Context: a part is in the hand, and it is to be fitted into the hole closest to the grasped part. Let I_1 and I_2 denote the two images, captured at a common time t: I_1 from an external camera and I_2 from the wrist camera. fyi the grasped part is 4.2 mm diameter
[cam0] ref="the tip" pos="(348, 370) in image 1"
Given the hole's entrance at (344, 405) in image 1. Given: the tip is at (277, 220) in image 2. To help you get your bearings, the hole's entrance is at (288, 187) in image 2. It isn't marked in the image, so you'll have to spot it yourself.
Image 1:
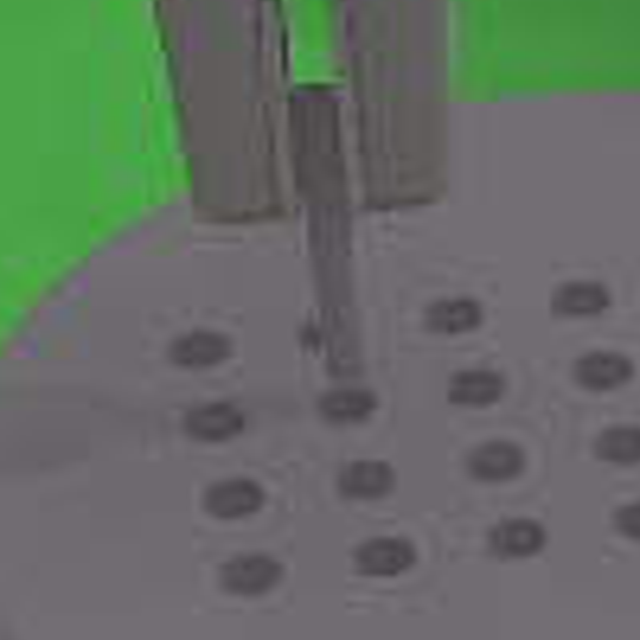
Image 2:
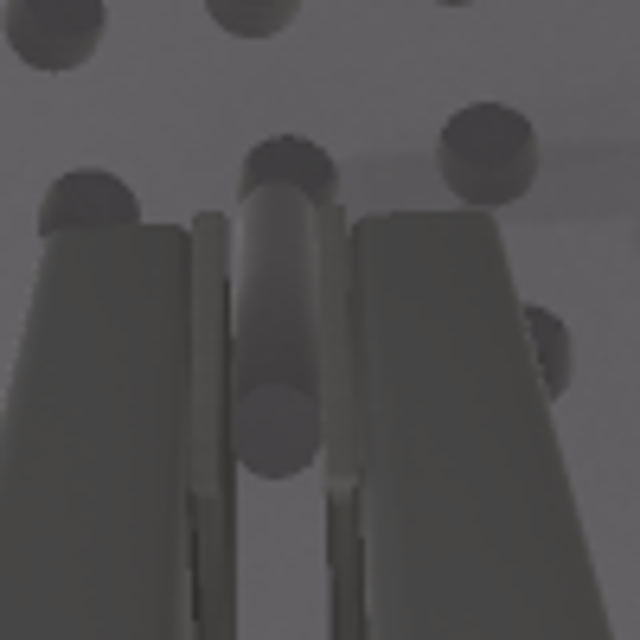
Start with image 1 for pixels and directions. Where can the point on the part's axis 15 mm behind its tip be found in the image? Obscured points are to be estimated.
(330, 225)
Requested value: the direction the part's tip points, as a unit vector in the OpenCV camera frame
[0.07, 0.85, 0.53]
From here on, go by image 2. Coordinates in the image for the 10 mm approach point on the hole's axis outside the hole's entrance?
(279, 246)
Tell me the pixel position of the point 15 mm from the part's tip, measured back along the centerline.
(276, 322)
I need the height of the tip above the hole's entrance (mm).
3
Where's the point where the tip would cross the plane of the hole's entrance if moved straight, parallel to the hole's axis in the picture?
(279, 202)
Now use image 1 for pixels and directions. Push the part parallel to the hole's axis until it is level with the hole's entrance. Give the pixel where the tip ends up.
(350, 399)
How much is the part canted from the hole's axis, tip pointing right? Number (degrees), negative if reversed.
3
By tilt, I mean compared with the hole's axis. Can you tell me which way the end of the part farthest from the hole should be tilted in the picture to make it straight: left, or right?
Right
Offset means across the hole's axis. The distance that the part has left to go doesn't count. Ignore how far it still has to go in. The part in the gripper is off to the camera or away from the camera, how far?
Away from the camera, 1 mm.
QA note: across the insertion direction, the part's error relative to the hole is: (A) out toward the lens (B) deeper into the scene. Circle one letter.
B
